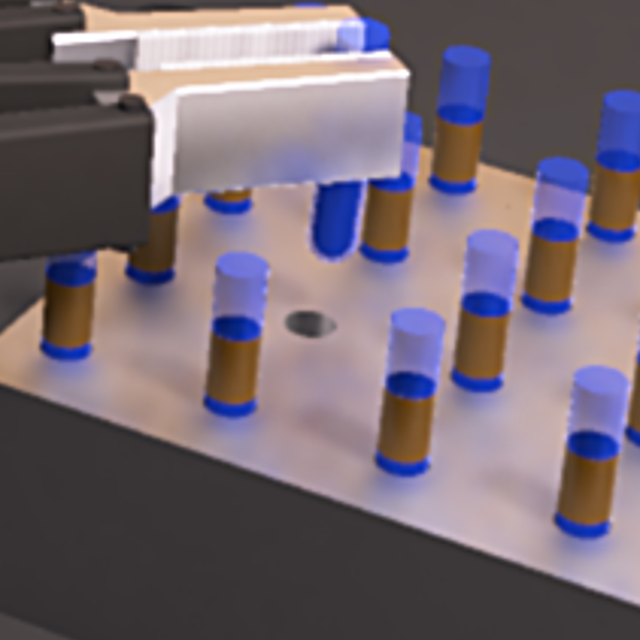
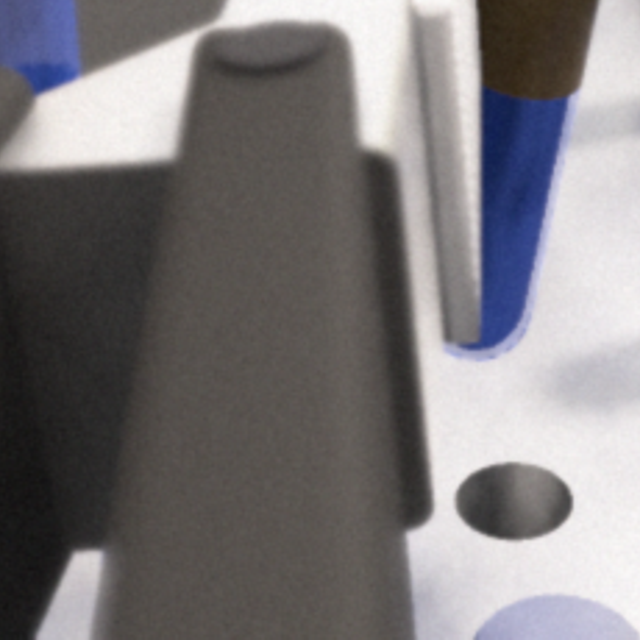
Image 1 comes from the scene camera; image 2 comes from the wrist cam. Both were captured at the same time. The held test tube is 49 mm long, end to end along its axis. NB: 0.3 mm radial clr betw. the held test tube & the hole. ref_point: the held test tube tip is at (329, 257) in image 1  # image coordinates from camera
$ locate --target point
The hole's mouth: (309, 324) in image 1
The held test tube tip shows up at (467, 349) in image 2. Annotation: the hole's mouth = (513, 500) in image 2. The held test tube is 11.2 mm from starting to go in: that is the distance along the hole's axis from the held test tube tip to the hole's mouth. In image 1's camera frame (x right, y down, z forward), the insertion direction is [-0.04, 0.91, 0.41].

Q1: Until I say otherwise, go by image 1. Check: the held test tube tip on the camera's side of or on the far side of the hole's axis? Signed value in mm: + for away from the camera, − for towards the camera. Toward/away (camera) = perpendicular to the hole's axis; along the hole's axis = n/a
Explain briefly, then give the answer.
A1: Image 1: tip at (329, 257), hole at (309, 324)
Image 2: tip at (467, 349), hole at (513, 500)
Let g be the gap along the axis, d the offset away from image 1's camera, and s the offset to the right in image 1
s ≈ 2.3 mm
In image 1 it looks 12.1 mm out along the axis: 0.86 g + 0.5 d = 12.1
In image 2 it looks -3.7 mm across the axis (right is positive): -0.94 d + 0.34 s = -3.7
Solving: g = 11.3 mm, d = 4.8 mm
Final answer: 4.8
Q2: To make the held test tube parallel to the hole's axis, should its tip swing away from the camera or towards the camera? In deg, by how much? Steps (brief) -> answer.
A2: Tip at (329, 257)
30 mm back along its center line: (350, 121)
If it were straight, that would be at (344, 106)
The difference has a component of 12.7 px towards the camera
At about 2.64 px/mm, that's 12.7 / 2.64 = 4.8 mm
Its rear end leans asin(4.8 / 30) = 9° that way, so its tip points away from the camera
Final answer: towards, 9°
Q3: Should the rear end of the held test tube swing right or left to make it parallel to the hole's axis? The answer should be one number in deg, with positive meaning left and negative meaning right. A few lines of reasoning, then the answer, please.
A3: Tip at (329, 257)
30 mm back along its center line: (350, 121)
If it were straight, that would be at (344, 106)
The difference has a component of 6.8 px right
At about 5.87 px/mm, that's 6.8 / 5.87 = 1.2 mm
Its rear end leans asin(1.2 / 30) = 2° that way, so its tip points left
Final answer: 2
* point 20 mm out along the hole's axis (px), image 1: (319, 225)
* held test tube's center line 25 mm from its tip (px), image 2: (523, 63)
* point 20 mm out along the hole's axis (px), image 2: (516, 279)
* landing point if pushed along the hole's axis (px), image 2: (467, 468)
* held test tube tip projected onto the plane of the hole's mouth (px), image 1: (323, 312)
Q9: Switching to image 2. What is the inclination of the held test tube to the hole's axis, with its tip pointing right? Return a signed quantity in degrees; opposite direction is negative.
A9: -9
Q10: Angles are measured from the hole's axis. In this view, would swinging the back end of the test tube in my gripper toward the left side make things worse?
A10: No
